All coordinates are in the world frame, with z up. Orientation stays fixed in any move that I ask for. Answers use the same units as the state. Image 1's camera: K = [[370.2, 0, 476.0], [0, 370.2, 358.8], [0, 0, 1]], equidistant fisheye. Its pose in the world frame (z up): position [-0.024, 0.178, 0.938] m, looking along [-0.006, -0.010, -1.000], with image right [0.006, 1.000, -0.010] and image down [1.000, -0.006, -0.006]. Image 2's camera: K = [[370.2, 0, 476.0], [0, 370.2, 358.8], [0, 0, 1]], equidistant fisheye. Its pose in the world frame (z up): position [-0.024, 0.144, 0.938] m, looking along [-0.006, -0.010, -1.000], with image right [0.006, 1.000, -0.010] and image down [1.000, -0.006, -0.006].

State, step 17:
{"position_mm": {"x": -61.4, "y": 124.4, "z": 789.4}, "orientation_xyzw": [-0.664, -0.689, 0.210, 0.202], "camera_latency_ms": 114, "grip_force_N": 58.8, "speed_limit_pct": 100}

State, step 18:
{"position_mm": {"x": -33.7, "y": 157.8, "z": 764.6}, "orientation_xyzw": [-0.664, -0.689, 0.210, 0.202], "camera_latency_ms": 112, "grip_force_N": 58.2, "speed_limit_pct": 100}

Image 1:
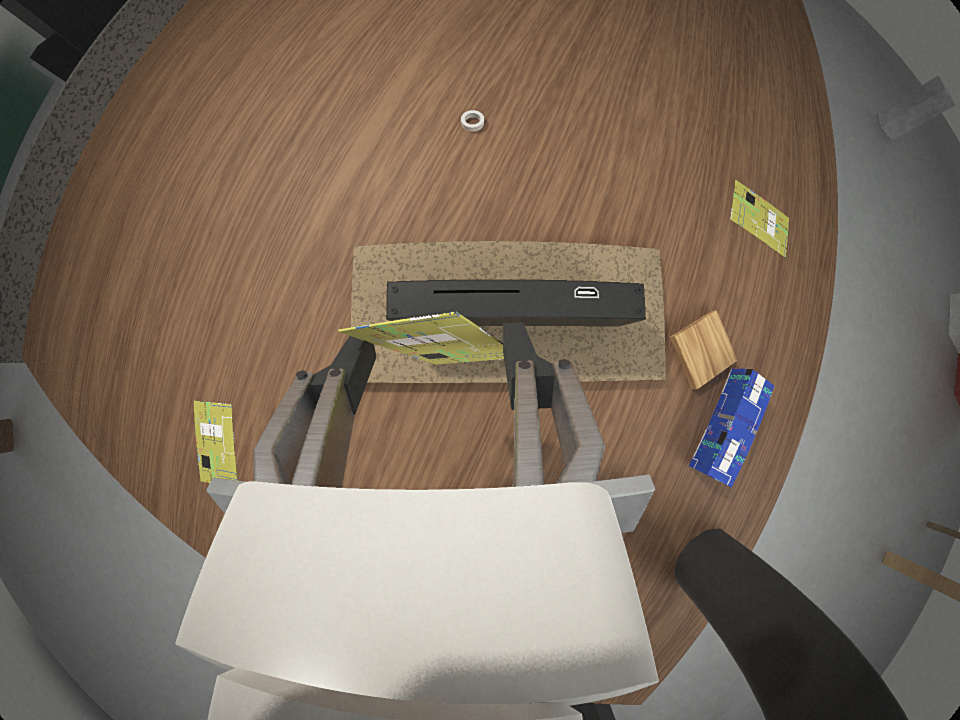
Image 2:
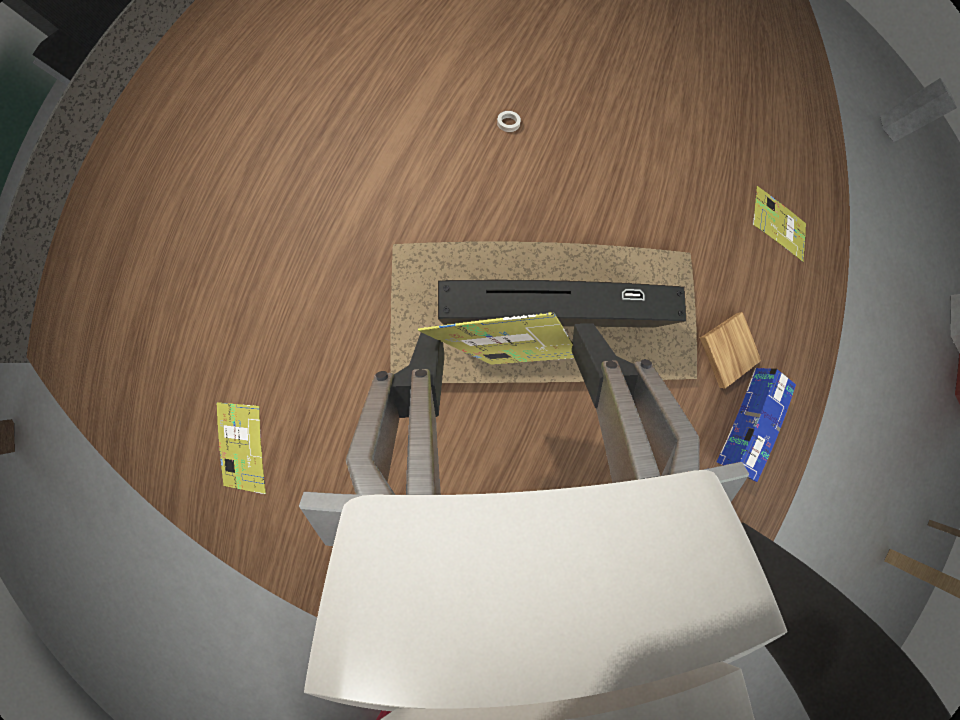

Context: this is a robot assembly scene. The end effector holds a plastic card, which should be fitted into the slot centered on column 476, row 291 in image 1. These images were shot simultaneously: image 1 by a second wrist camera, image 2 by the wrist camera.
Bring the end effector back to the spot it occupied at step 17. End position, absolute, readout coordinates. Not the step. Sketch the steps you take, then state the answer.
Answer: Now at {"x": -33.7, "y": 157.8, "z": 764.6}
Move by {"x": -27.7, "y": -33.4, "z": 24.8}
x: -33.7 - 27.7 = -61.4
y: 157.8 - 33.4 = 124.4
z: 764.6 + 24.8 = 789.4
So: {"x": -61.4, "y": 124.4, "z": 789.4}
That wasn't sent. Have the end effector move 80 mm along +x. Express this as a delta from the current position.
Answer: {"x": 80.0, "y": 0.0, "z": 0.0}
